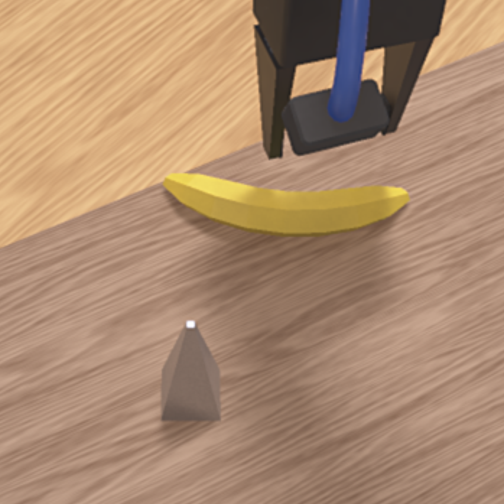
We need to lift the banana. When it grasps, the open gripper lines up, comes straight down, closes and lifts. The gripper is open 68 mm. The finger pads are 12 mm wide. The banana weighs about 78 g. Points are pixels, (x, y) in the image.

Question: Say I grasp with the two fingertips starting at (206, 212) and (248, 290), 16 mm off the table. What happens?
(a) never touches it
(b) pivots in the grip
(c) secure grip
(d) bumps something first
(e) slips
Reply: d
